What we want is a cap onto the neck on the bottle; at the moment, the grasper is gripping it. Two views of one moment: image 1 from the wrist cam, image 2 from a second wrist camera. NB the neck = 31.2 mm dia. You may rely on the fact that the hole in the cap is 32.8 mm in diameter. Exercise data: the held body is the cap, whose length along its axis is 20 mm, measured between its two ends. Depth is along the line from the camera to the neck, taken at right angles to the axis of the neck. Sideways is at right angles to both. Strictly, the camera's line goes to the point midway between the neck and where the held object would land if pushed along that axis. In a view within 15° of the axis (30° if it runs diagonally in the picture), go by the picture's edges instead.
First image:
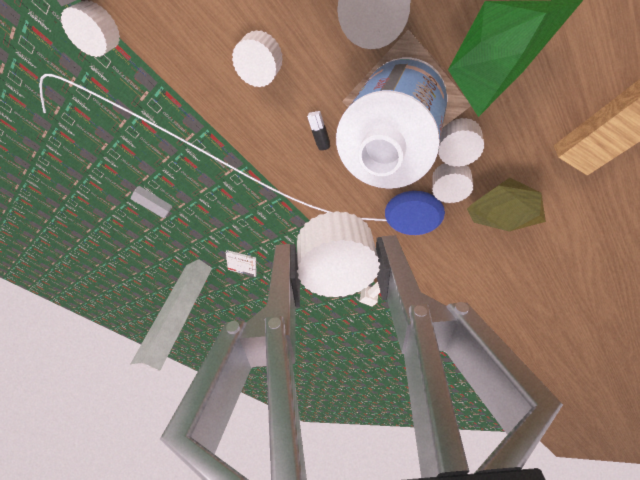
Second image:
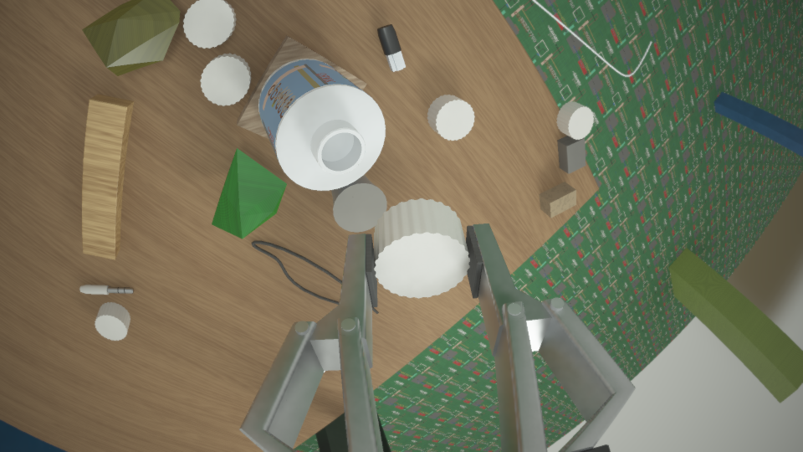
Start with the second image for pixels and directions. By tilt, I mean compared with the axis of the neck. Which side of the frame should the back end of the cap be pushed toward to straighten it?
Right
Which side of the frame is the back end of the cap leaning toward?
Left
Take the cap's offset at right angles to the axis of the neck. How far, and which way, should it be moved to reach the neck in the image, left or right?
4 mm left
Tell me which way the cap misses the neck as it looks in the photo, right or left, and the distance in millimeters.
Right, 4 millimeters
